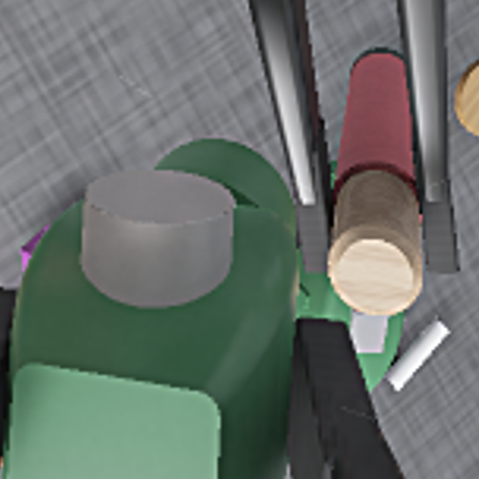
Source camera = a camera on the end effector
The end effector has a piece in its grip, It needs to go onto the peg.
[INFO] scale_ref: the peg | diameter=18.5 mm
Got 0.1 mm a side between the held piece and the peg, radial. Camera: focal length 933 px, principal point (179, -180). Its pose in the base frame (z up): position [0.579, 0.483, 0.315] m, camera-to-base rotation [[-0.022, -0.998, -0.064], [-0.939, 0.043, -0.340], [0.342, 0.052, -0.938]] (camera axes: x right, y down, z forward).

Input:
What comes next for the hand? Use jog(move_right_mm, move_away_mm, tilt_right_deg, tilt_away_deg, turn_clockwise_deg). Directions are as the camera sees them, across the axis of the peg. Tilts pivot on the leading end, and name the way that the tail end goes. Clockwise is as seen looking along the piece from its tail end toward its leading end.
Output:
jog(30.9, 11.5, -1, 6, 0)
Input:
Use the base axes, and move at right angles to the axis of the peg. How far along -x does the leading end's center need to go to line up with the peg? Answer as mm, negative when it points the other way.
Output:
17.6
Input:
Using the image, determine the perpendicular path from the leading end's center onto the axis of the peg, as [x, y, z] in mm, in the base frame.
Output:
[-17.6, -23.2, 15.6]
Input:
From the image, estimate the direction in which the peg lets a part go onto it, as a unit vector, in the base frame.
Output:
[-0.03, -0.54, -0.84]
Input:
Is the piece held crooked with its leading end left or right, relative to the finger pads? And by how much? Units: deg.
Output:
10 deg right
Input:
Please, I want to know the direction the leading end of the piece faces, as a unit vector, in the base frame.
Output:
[-0.12, -0.51, -0.85]
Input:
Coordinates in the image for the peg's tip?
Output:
(374, 275)
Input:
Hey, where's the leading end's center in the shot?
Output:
(217, 218)
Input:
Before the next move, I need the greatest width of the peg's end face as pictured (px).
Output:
77
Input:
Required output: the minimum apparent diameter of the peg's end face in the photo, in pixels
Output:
69
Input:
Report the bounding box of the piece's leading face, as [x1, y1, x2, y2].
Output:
[140, 138, 296, 299]
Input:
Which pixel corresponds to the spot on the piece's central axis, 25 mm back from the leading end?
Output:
(193, 276)
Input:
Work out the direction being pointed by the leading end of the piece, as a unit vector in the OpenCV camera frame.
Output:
[0.19, 0.05, 0.98]
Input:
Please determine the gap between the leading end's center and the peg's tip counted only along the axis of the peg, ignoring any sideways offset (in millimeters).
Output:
18.7
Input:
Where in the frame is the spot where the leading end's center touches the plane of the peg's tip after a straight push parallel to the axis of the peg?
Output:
(234, 176)
